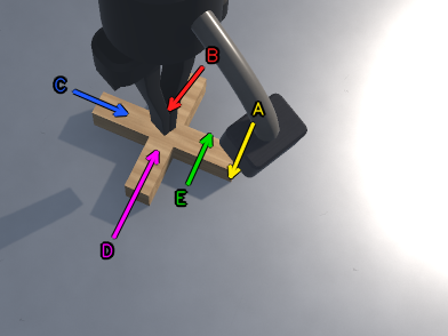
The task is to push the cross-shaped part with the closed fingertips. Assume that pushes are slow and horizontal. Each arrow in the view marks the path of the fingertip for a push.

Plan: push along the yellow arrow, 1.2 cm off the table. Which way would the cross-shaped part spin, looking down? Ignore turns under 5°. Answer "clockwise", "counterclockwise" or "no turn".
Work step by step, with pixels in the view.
The push goes from (253, 123) to (230, 176).
In the view, it goes mostly down.
The center of mass is at (166, 136).
The push's line passes right of the center of mass.
Pushing down, right of the center of mass, turns it clockwise.
Answer: clockwise
